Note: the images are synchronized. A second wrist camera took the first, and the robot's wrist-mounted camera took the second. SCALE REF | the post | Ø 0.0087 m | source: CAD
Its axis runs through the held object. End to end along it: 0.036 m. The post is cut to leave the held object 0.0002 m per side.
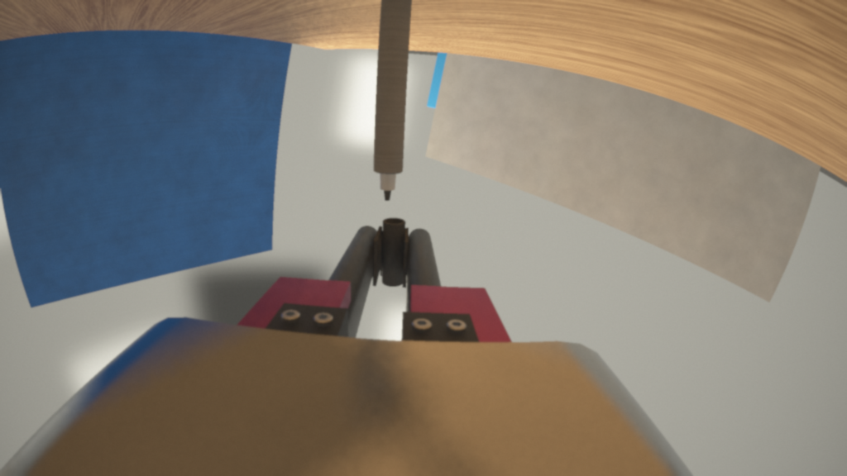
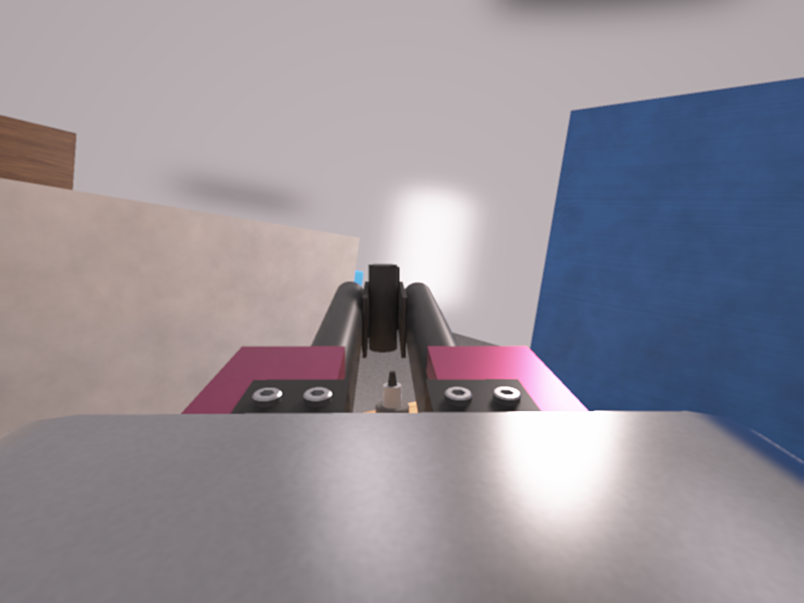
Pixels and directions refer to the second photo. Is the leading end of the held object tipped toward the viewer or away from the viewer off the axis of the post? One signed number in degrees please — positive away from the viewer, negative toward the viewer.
0
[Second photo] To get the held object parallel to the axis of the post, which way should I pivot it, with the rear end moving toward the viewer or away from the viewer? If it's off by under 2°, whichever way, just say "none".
none
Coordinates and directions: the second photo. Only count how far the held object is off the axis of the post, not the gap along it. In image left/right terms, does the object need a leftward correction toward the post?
No
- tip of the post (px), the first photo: (387, 200)
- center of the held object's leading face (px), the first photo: (394, 220)
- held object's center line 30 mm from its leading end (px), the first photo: (392, 272)
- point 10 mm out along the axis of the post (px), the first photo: (386, 218)
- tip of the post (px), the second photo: (392, 371)
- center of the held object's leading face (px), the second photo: (383, 349)
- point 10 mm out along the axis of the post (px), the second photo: (392, 349)
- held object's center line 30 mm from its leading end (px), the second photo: (382, 279)
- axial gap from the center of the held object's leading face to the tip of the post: 10.7 mm
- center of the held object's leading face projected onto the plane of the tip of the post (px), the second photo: (383, 373)
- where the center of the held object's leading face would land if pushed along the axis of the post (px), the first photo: (394, 201)
